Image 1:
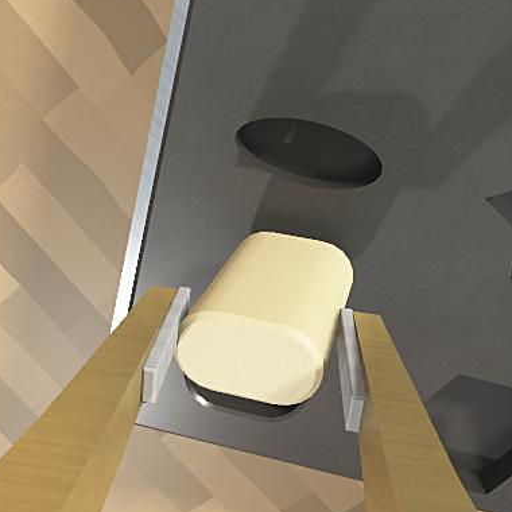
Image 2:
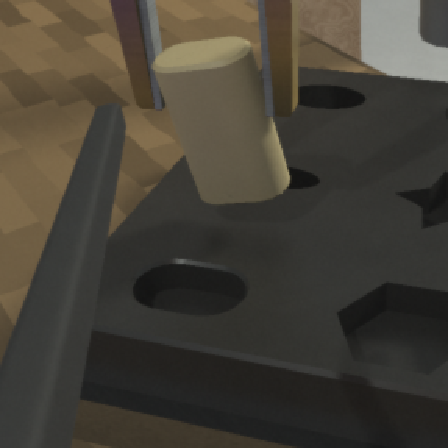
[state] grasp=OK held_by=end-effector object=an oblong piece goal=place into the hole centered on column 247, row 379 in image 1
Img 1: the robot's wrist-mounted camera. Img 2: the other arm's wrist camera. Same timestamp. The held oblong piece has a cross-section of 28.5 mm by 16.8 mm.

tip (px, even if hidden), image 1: (293, 268)
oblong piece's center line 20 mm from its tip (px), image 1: (275, 302)
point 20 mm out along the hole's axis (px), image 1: (241, 417)
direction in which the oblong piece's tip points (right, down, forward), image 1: [0.26, -0.38, 0.89]
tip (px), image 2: (245, 189)
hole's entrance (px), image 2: (188, 286)
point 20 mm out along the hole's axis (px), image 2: (179, 226)
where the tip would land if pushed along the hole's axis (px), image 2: (248, 217)
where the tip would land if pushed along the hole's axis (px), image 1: (293, 255)
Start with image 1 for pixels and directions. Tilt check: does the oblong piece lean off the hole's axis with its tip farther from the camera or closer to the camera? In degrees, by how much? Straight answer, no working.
4.6° closer
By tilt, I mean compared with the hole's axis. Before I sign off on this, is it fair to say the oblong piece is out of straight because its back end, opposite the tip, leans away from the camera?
Yes
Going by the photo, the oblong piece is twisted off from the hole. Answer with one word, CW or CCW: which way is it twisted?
CCW
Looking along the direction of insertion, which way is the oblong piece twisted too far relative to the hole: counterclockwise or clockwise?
counterclockwise
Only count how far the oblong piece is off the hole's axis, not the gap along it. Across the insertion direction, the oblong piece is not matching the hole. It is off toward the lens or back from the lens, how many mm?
Toward the lens, 35.8 mm.
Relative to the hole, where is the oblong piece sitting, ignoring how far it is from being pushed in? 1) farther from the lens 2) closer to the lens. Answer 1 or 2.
2
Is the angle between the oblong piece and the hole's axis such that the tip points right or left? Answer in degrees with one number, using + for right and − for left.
9.8
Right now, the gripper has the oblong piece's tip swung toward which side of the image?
Right
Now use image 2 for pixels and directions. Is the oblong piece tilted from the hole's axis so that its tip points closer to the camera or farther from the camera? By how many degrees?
1.1° farther
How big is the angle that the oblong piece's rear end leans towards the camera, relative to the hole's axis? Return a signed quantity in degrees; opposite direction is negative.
1.1
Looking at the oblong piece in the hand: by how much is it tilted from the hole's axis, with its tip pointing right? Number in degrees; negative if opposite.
10.8
